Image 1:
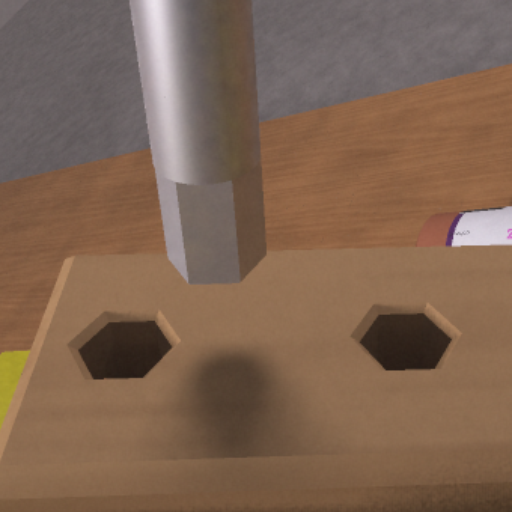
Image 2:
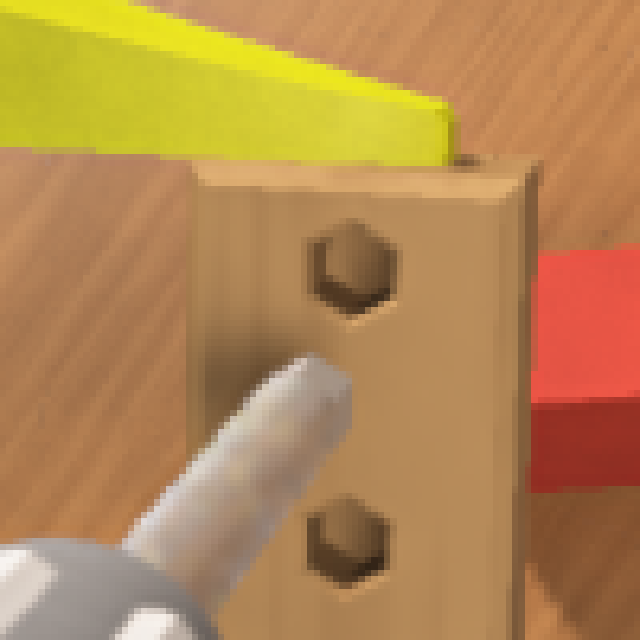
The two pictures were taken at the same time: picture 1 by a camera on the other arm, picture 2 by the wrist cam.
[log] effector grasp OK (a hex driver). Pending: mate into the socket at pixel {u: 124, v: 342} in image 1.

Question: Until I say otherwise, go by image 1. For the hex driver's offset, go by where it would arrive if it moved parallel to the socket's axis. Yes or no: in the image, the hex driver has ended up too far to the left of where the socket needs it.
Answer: No
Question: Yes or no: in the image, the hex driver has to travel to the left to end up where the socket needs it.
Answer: Yes
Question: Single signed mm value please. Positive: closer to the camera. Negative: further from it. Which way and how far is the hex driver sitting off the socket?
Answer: 3.4
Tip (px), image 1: (217, 260)
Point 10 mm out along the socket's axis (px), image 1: (106, 255)
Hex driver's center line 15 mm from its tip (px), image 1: (201, 96)
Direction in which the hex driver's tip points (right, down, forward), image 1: [0.00, 0.83, 0.56]
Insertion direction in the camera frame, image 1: [0.00, 0.83, 0.56]
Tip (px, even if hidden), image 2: (313, 398)
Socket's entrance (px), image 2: (350, 273)
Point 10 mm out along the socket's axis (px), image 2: (331, 293)
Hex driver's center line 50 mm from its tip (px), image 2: (190, 552)
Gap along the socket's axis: 10.1 mm
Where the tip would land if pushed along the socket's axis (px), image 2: (333, 374)
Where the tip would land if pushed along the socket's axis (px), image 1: (227, 350)
